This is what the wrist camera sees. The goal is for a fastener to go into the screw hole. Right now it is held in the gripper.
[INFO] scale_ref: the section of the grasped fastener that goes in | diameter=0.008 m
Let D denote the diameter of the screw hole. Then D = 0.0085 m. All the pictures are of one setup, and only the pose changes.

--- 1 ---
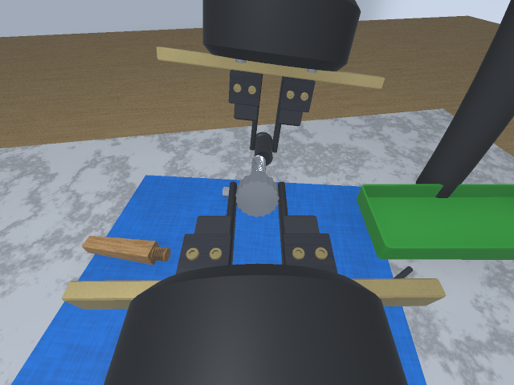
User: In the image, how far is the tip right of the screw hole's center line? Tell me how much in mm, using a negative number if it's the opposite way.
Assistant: -2.9

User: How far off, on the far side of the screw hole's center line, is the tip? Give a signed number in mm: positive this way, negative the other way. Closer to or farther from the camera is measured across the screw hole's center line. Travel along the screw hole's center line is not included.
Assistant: -0.3

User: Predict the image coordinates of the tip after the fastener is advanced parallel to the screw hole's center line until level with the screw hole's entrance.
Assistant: (258, 157)

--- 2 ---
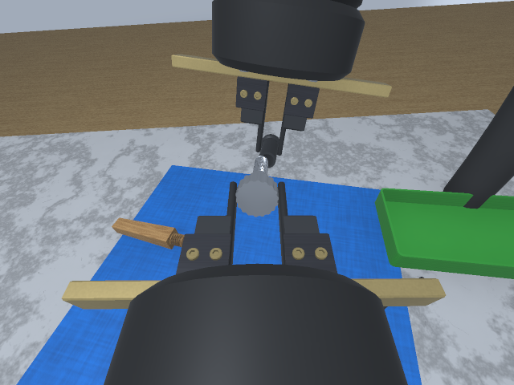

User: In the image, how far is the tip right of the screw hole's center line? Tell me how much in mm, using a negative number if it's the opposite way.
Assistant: -3.0

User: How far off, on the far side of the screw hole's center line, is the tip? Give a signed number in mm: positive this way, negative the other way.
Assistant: -3.6

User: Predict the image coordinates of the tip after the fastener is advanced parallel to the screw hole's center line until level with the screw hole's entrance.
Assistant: (263, 154)

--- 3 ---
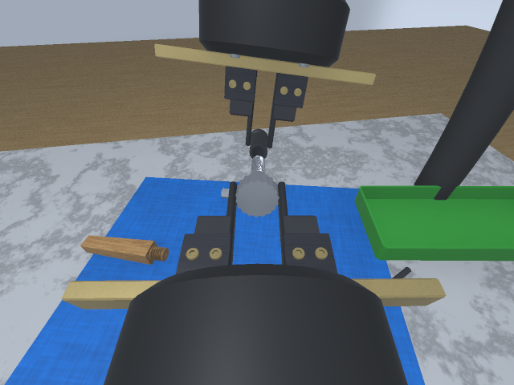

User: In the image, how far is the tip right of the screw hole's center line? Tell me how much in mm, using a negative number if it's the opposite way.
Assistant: +0.1

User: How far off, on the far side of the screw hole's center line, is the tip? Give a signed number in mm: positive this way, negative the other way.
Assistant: +1.9

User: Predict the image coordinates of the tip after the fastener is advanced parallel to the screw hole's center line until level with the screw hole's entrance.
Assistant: (258, 155)

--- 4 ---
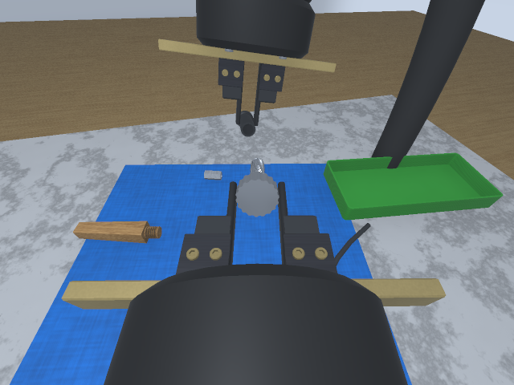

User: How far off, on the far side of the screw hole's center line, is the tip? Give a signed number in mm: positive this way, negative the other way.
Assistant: +4.2

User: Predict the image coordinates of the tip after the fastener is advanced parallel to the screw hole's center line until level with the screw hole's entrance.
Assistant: (248, 135)

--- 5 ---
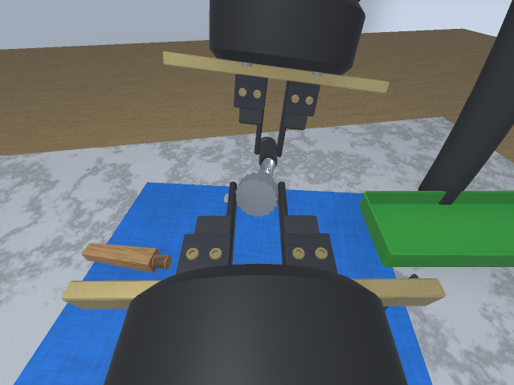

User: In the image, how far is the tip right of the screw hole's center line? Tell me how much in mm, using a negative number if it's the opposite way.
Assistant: +0.2

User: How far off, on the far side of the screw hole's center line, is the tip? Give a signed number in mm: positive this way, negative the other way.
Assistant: -0.1

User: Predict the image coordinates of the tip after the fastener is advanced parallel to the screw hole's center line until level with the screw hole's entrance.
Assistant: (268, 161)

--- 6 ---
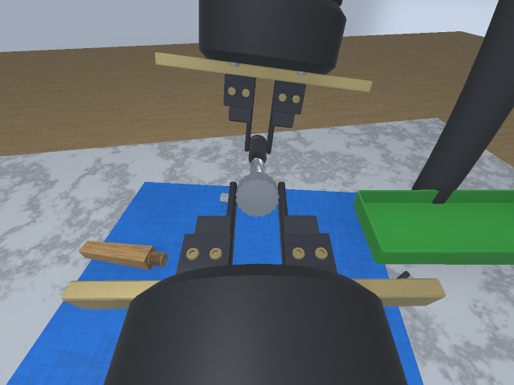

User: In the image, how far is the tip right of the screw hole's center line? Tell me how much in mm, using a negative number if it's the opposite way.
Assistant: 0.0

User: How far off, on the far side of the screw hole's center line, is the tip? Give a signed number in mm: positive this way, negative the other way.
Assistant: 0.0

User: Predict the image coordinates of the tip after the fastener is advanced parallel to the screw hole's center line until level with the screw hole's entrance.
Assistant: (257, 158)

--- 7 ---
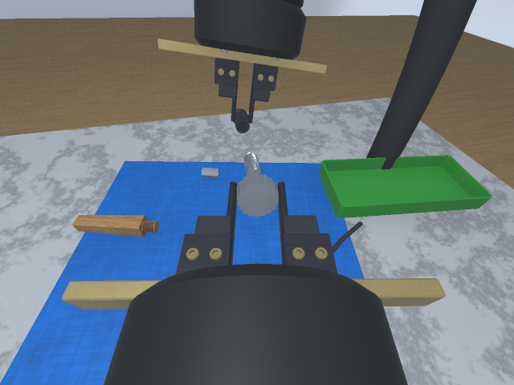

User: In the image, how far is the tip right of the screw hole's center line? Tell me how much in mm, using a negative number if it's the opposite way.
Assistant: -0.1

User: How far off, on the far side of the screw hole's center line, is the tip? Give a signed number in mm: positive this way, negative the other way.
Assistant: -0.1

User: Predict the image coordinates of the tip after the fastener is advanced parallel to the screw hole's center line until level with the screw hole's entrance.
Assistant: (242, 126)
